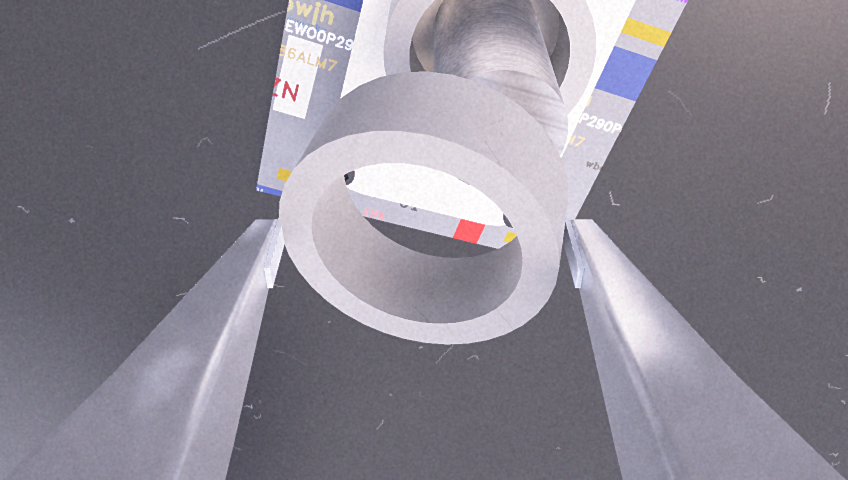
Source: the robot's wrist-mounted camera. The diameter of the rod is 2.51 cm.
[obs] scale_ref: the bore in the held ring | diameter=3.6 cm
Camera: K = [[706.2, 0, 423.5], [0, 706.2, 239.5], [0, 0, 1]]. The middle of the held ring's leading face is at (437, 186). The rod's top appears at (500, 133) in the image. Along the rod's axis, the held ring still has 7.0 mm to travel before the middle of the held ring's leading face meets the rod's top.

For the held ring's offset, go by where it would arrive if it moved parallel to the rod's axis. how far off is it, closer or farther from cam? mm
farther, 6.1 mm
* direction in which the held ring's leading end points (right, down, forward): [0.23, -0.67, 0.71]
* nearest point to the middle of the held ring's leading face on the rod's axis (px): (503, 152)
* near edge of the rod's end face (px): (497, 70)

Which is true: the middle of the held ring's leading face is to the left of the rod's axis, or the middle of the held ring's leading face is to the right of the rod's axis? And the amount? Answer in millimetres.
left, 12.3 mm

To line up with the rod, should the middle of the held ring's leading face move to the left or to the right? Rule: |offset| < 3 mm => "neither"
right

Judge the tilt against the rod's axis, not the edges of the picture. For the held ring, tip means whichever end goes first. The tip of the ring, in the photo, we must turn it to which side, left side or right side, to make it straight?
left

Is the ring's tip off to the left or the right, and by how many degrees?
The right, 13°

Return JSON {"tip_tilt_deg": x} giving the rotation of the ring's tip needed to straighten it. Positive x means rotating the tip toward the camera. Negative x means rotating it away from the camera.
{"tip_tilt_deg": -5}

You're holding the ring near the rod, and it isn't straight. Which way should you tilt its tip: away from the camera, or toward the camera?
away
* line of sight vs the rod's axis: 29 degrees
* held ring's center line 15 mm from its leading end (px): (417, 241)
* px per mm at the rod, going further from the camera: 4.8
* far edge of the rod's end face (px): (502, 190)
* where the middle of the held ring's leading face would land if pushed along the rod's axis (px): (437, 166)
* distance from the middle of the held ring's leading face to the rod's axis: 13.7 mm
